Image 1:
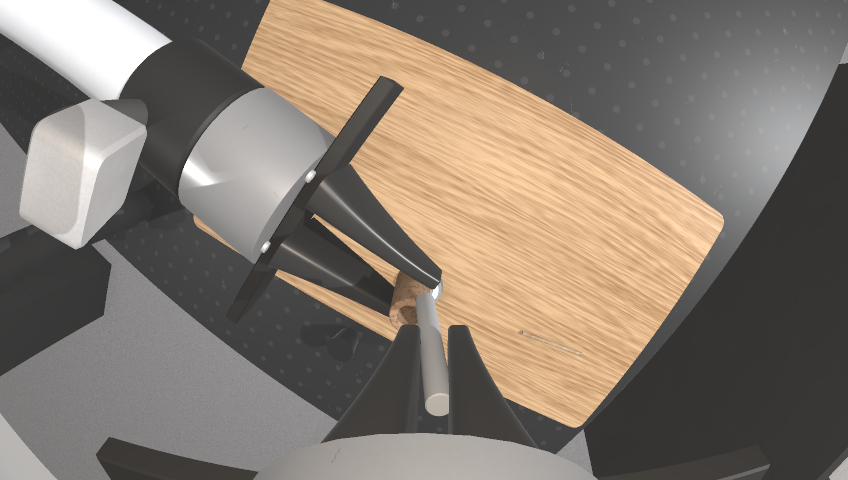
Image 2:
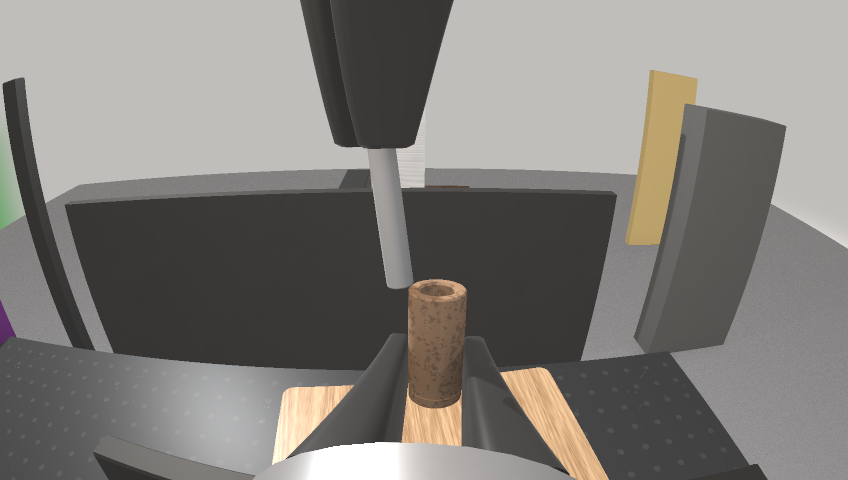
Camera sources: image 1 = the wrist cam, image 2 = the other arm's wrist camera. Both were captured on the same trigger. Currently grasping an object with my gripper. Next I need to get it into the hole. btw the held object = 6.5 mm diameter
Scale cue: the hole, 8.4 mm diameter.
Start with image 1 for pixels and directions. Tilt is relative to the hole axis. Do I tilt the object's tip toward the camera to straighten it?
Yes.

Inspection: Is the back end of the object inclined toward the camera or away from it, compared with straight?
The back end is inclined 6° toward the camera.

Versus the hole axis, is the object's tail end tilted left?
no

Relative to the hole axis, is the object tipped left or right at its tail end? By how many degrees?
right, 4°

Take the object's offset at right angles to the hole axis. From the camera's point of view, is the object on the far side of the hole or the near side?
The near side

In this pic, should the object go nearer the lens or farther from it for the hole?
Farther

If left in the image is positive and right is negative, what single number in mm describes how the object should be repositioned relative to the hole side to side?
+5.1 mm
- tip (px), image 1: x=425, y=300
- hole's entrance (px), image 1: x=408, y=317
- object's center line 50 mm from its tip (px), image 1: x=436, y=380
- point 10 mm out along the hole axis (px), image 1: x=406, y=332
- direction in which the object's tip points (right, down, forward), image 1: [-0.05, -0.26, 0.96]
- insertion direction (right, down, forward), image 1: [0.04, -0.36, 0.93]
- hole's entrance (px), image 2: x=437, y=288
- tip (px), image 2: x=400, y=284
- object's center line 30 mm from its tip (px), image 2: x=383, y=161
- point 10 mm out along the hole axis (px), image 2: x=438, y=249
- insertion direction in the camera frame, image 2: [-0.02, 0.97, 0.26]
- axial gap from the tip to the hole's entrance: 0.5 mm
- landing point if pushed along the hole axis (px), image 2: x=400, y=287
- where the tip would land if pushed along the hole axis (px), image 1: x=425, y=300

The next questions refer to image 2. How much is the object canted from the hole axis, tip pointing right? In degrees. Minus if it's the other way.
+8

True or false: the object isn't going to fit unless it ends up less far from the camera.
True

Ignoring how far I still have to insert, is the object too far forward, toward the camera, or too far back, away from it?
It's too far back.
